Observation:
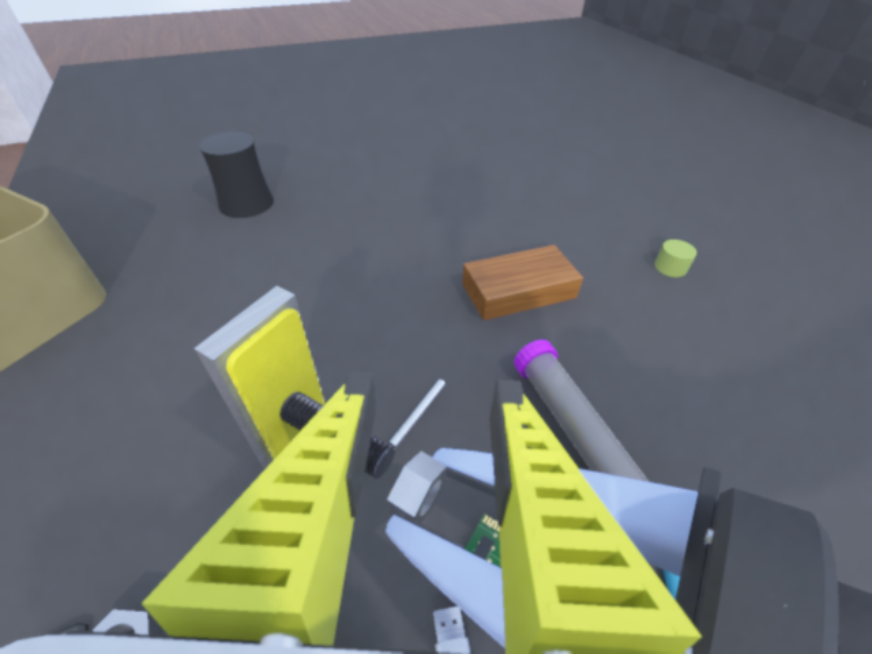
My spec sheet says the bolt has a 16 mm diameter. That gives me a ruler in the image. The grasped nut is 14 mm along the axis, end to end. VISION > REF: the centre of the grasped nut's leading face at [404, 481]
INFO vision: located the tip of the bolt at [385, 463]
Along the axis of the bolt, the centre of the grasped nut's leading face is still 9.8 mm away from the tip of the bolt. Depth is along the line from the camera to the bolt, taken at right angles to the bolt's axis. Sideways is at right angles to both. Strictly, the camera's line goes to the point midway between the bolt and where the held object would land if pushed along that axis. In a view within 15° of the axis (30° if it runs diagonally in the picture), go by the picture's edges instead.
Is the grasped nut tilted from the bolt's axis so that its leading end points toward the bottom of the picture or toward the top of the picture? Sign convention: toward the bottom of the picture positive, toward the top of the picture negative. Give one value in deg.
0
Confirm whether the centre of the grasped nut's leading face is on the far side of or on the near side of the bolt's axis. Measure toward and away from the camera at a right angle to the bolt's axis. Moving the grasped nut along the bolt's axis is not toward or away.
Far side
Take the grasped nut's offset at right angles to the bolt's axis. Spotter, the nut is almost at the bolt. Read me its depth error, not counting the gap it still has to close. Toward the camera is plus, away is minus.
-6.8 mm
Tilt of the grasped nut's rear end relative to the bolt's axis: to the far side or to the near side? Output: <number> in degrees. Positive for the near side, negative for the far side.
0
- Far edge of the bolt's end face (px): [389, 466]
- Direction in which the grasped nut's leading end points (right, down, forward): [-0.85, -0.39, 0.35]
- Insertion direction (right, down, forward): [-0.85, -0.39, 0.35]
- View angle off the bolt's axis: 72°
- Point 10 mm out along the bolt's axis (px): [404, 474]
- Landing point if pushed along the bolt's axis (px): [386, 470]
